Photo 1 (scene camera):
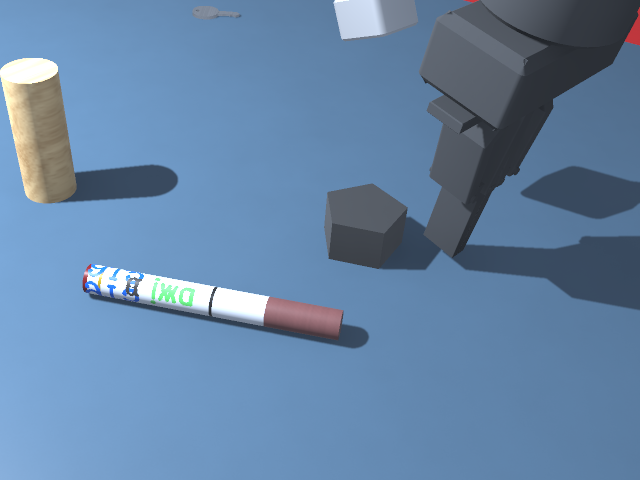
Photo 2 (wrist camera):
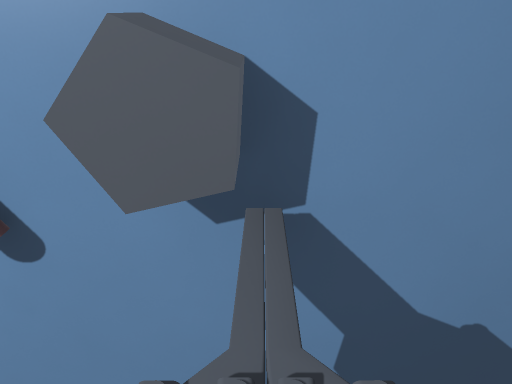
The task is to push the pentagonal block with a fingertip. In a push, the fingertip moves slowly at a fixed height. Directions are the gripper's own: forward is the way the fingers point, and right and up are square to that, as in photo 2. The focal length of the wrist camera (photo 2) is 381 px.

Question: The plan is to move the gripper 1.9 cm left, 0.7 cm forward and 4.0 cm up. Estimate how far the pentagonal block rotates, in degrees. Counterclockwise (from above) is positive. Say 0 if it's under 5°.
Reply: 31

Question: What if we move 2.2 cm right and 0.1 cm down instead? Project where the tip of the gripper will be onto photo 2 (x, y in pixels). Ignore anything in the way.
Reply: (332, 238)
